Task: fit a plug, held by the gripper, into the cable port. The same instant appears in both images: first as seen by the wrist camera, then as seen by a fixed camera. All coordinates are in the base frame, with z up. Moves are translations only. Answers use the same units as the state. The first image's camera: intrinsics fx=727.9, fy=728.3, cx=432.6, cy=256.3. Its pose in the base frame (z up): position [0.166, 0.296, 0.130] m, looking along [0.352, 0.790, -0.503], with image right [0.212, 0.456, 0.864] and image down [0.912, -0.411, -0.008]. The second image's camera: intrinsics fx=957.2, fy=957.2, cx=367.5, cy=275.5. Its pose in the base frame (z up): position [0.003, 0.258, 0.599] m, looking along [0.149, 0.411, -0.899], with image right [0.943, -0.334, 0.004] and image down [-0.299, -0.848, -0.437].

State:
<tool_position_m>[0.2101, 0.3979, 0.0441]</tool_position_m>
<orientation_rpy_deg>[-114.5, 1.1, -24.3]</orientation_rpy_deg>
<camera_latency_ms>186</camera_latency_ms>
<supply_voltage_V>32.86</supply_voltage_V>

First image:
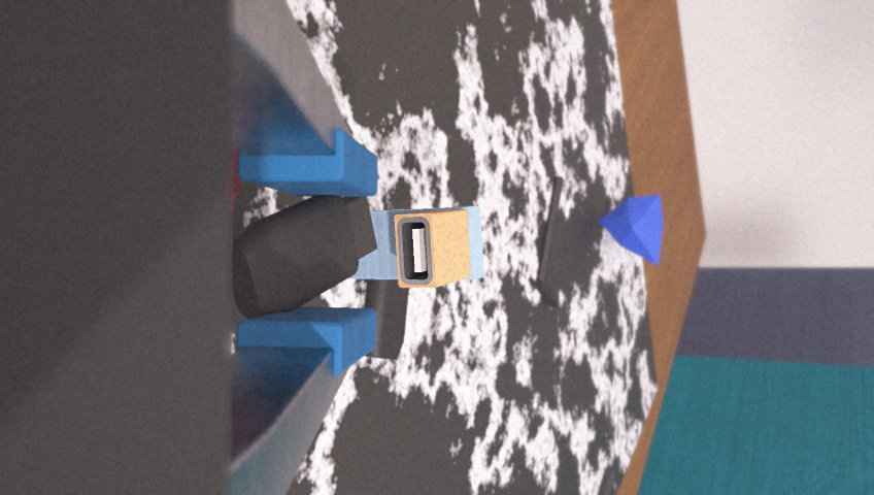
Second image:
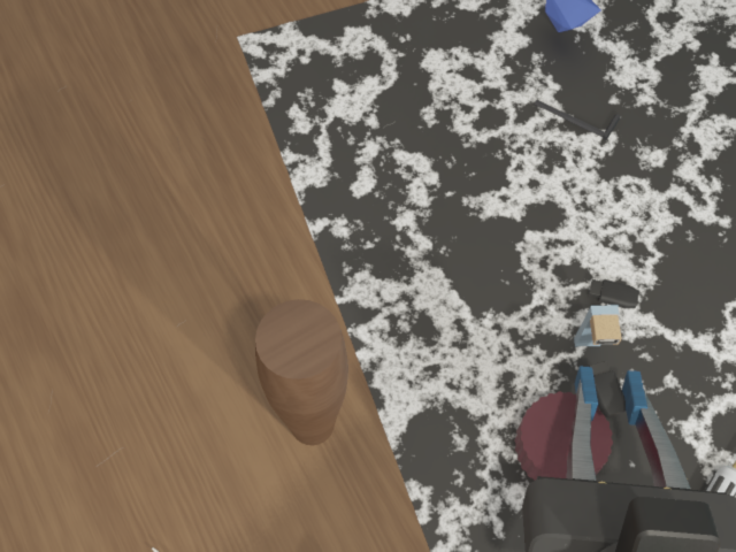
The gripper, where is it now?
[0.2101, 0.3979, 0.0441]
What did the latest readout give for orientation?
[-114.5, 1.1, -24.3]
